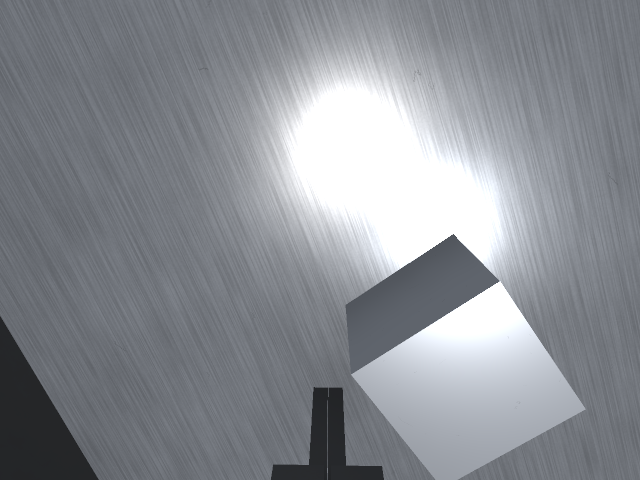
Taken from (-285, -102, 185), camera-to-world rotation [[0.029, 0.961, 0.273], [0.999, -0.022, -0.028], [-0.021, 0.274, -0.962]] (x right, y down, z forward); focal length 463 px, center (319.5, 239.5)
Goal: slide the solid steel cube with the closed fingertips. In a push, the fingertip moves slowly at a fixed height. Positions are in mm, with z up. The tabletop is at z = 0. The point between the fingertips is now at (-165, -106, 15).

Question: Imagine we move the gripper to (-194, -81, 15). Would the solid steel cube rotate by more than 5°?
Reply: Yes.

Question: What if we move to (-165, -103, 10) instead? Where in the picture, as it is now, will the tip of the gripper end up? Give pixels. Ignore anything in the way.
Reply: (335, 397)

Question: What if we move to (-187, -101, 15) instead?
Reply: (339, 358)

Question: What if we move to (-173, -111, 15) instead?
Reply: (316, 388)
